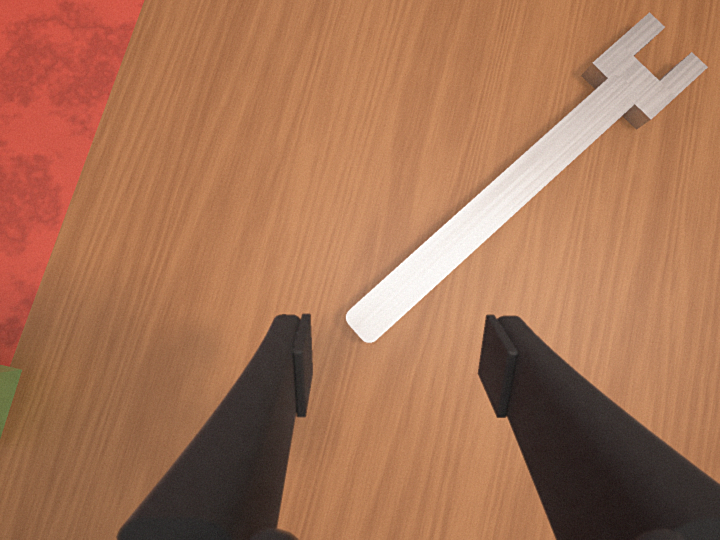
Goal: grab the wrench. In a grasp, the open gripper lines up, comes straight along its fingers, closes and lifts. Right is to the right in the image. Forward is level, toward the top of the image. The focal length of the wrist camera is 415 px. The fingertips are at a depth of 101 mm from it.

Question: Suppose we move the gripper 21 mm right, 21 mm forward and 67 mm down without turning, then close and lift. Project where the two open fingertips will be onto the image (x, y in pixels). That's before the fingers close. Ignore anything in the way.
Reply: [381, 283] and [481, 283]

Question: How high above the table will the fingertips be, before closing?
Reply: 7 mm

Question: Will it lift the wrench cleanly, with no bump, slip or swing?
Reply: No.
